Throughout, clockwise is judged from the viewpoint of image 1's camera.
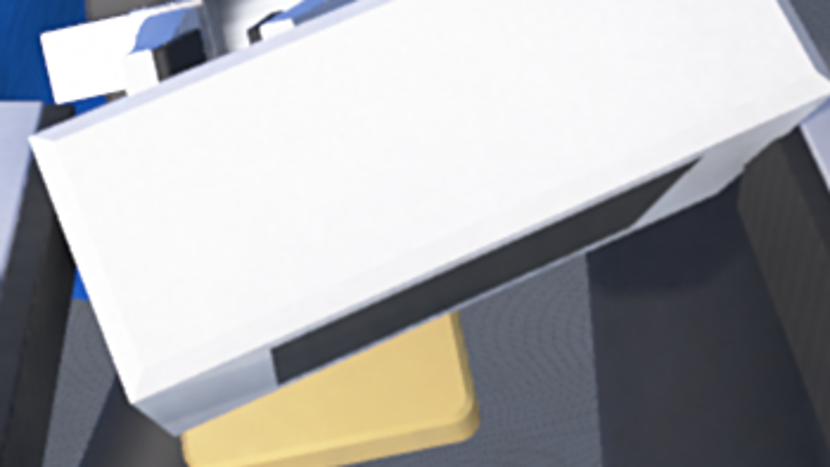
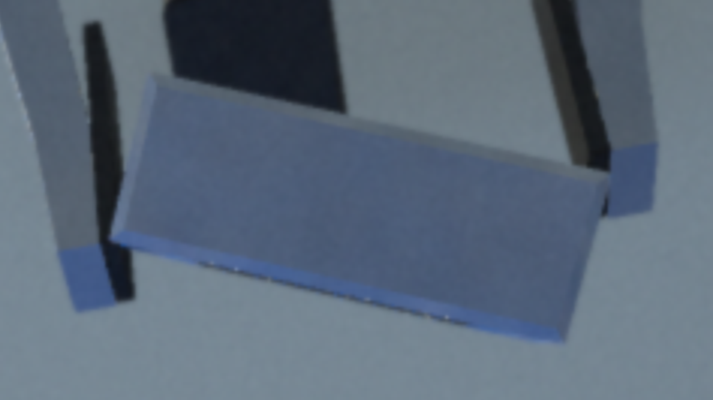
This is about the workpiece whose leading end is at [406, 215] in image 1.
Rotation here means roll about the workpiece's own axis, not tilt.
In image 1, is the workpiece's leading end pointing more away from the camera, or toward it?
away
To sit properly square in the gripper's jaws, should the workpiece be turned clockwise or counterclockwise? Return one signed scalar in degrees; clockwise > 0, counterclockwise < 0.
+23
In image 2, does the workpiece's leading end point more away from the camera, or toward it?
toward
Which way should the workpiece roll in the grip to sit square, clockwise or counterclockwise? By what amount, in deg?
23° clockwise
